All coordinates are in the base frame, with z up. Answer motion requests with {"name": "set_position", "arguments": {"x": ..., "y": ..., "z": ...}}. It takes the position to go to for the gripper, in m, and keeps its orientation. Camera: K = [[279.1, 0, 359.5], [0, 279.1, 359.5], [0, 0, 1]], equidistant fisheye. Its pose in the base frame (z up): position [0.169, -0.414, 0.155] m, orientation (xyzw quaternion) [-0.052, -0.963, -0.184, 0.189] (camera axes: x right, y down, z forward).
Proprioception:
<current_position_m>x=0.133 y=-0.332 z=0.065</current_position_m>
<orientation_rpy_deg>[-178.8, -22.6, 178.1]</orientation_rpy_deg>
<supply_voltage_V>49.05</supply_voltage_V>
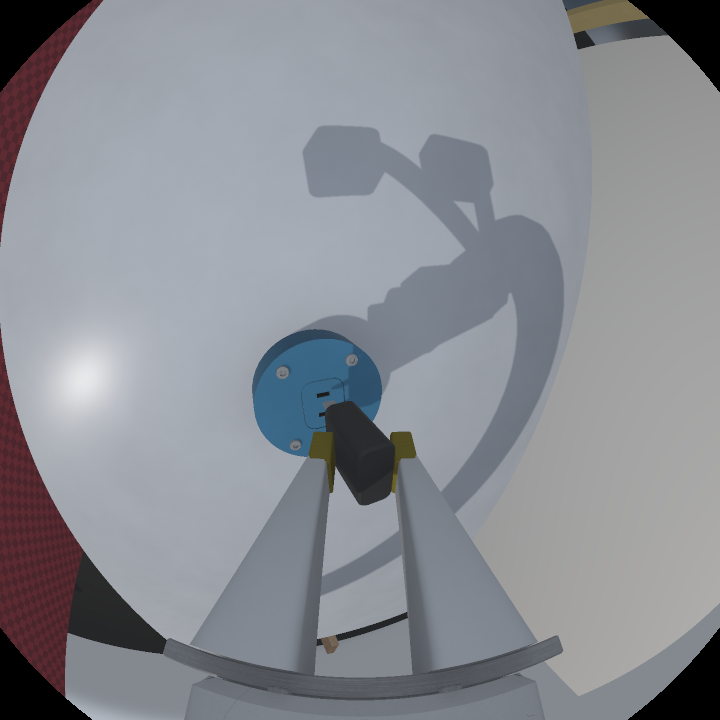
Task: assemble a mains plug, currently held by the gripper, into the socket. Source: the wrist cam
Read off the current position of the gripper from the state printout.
x=0.133 y=-0.332 z=0.065
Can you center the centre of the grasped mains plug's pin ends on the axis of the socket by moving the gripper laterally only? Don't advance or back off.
{"name": "set_position", "arguments": {"x": 0.133, "y": -0.332, "z": 0.065}}
